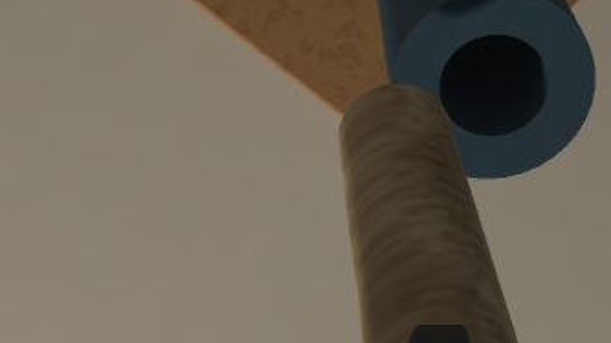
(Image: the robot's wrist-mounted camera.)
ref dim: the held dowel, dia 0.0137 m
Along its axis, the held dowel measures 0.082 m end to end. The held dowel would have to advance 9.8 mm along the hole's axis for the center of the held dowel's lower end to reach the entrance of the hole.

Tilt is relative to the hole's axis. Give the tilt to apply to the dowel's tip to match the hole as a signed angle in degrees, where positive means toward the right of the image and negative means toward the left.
+1.9°
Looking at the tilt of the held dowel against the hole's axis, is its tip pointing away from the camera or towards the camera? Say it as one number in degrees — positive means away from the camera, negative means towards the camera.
-0.6
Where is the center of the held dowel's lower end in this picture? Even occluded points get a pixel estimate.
[393, 128]
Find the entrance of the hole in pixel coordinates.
[494, 86]
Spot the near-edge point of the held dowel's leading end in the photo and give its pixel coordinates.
[384, 92]
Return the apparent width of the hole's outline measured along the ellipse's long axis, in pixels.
111 px
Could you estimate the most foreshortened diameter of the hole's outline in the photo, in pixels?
100 px
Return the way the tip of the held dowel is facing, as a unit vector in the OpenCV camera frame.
[-0.18, -0.31, 0.94]
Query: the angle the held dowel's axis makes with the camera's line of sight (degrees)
26.5 deg
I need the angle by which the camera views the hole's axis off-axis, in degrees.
25.2 deg
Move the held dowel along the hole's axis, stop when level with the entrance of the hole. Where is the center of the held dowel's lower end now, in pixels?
[388, 95]
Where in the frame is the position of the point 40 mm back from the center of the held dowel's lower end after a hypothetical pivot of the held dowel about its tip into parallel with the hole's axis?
[418, 315]
